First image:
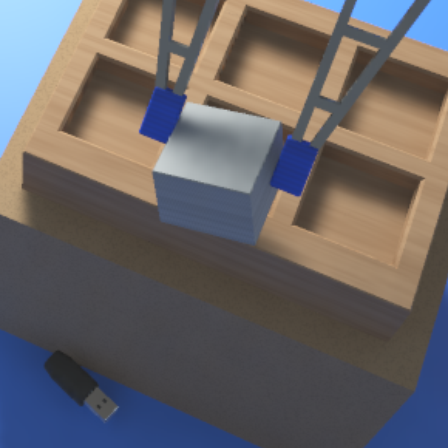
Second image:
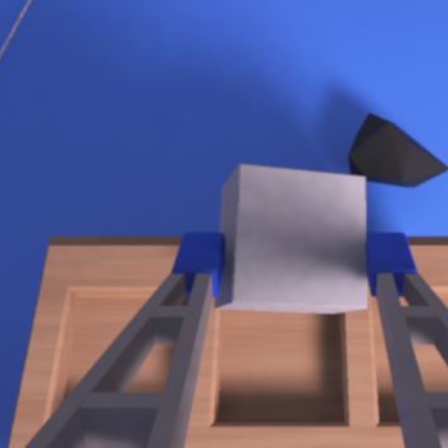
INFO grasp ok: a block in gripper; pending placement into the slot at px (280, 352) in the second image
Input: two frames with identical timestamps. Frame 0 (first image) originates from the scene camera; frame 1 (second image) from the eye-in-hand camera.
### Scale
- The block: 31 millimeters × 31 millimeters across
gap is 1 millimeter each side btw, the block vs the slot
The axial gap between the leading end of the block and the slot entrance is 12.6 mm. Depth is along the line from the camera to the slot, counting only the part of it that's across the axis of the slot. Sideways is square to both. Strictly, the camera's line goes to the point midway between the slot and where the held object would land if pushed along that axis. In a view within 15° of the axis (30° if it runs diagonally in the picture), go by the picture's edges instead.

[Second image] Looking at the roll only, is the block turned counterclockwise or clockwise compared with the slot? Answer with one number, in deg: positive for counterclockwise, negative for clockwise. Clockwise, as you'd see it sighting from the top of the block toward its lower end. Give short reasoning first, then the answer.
Across its lower end, its midline runs from x=274, y=311 to x=277, y=193
Matched to the slot, that would run from x=274, y=311 to x=277, y=193
So it's rolled about 0°
=> 0

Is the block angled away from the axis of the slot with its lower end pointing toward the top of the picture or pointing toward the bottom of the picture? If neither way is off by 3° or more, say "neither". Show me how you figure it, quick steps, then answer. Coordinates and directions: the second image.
Lower end at x=276, y=250
20 mm back along its center line: x=297, y=238
If it were straight, that would be at x=273, y=224
The difference has a component of 12.8 px toward the bottom of the picture
At about 4.07 px/mm, that's 12.8 / 4.07 = 3.1 mm
Its top leans asin(3.1 / 20) = 9° that way, so its lower end points toward the top of the picture
=> Up

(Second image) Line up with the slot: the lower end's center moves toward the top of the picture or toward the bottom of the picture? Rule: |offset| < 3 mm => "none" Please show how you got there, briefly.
Lower end at x=276, y=250, slot at x=280, y=352
Gap along the axis ≈ 12.6 mm
Pushed straight in, it lands at x=277, y=264
Its miss has a component of 88.3 px toward the top of the picture
Scale that way ≈ 3.71 px/mm
Offset = 88.3 / 3.71 = 23.8 mm
=> Down

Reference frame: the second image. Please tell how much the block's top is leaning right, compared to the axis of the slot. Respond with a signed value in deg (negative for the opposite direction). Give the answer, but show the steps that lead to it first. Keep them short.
Lower end at x=276, y=250
20 mm back along its center line: x=297, y=238
If it were straight, that would be at x=273, y=224
The difference has a component of 23.6 px right
At about 4.27 px/mm, that's 23.6 / 4.27 = 5.5 mm
Its top leans asin(5.5 / 20) = 16° that way, so its lower end points left
=> 16

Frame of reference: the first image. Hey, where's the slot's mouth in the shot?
x=238, y=154

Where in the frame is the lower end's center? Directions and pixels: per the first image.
x=223, y=197

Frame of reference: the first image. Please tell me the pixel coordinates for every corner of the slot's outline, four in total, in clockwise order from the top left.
x=208, y=98, x=300, y=133, x=270, y=213, x=175, y=175

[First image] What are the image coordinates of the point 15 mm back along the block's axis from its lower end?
x=219, y=166

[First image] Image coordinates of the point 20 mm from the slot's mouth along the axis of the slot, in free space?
x=248, y=126

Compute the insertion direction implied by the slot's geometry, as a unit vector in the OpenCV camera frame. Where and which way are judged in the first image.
[0.03, 0.54, 0.84]

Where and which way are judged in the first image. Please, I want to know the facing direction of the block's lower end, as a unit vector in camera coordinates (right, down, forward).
[0.21, 0.73, 0.65]

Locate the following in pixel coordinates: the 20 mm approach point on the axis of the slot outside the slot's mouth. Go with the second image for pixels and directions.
x=278, y=339

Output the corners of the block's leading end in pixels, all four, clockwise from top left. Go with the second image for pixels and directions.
x=221, y=188, x=331, y=198, x=331, y=313, x=213, y=309

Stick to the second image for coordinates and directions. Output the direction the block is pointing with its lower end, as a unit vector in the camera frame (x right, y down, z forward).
[-0.28, 0.31, 0.91]

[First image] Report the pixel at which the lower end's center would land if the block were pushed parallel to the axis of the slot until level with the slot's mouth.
x=217, y=214
